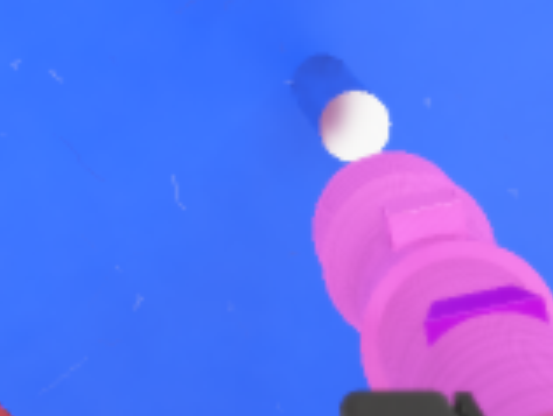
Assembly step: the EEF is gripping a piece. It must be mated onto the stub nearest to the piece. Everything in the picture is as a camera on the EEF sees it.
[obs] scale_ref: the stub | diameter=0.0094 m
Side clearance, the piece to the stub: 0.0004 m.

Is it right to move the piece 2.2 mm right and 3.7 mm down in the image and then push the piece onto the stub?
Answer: No. That move goes the wrong way. Shift the piece 2.2 mm right and 3.7 mm up in the image. Then slide it straight on.
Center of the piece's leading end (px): (389, 228)
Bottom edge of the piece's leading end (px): (389, 305)
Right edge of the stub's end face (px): (389, 126)
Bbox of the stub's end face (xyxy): [319, 91, 389, 161]
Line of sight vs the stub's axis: 21°
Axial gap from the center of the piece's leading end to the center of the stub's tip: 25.2 mm
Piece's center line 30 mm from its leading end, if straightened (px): (483, 362)
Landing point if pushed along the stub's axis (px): (338, 154)
